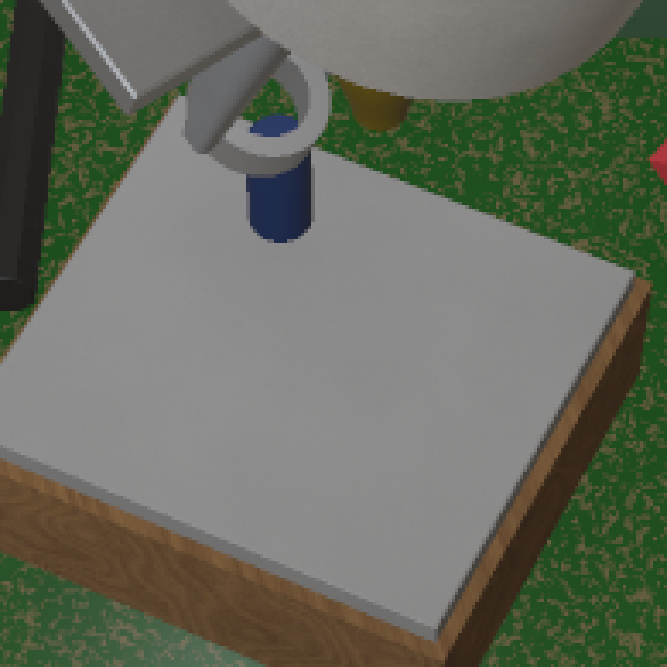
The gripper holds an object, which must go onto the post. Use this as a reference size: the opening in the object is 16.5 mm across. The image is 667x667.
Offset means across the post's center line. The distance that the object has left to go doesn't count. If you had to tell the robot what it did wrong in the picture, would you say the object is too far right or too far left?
I'd say it's too far left.
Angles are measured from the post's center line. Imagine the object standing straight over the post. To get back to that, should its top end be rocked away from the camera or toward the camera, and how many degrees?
Away from the camera, 14 degrees.
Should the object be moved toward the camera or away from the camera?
away from the camera
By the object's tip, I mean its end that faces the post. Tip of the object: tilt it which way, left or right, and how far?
17° to the right
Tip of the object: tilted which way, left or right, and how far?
17° to the left
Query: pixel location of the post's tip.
(278, 137)
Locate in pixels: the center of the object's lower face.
(251, 113)
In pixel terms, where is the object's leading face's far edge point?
(253, 51)
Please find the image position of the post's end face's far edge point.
(277, 115)
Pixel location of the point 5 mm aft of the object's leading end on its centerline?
(259, 99)
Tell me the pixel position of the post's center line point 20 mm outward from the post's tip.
(275, 58)
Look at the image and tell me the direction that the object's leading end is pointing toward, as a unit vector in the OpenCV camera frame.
[-0.30, 0.19, 0.94]
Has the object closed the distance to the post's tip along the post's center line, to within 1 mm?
no
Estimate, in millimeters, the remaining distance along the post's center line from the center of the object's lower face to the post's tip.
10 mm
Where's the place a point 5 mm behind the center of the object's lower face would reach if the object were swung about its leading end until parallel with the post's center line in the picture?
(250, 93)
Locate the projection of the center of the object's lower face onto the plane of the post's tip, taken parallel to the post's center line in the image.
(253, 154)
